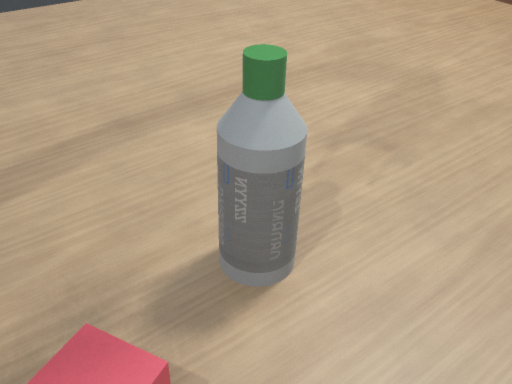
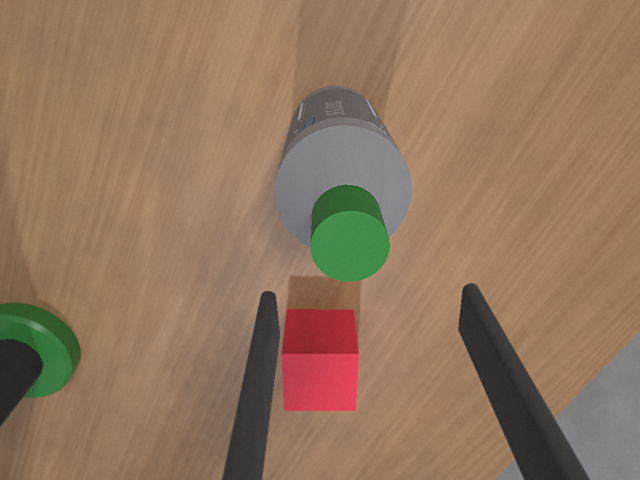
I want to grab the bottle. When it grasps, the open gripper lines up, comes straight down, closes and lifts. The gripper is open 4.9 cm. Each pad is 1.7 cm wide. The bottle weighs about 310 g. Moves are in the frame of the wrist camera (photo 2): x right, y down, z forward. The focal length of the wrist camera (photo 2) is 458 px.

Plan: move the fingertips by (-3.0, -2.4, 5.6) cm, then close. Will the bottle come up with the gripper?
No

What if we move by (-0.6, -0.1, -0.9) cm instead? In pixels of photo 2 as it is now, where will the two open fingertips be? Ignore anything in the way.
(252, 315) and (446, 308)

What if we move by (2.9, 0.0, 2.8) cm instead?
(371, 300) and (519, 294)

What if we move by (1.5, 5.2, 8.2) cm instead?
(328, 399) and (437, 395)

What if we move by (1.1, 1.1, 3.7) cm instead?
(320, 327) and (459, 322)

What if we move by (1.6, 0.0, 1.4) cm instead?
(337, 306) and (499, 300)

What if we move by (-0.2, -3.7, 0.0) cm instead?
(272, 177) and (452, 170)
